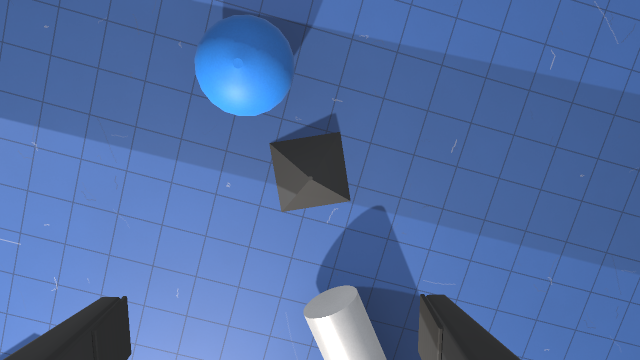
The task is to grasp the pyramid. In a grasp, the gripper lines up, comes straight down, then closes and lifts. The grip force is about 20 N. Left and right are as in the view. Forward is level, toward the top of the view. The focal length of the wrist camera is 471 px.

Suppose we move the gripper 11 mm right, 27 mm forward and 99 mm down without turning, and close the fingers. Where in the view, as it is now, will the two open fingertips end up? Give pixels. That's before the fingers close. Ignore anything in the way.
[227, 172] and [397, 172]

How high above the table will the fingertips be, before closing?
10 mm

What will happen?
It slips out of the fingers as they lift.

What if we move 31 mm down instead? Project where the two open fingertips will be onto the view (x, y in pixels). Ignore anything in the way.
[163, 281] and [398, 279]

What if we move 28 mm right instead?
[232, 324] and [518, 321]

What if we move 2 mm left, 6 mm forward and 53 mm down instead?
[175, 245] and [384, 244]

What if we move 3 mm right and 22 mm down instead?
[164, 292] and [413, 290]

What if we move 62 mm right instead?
[351, 322] and [635, 320]
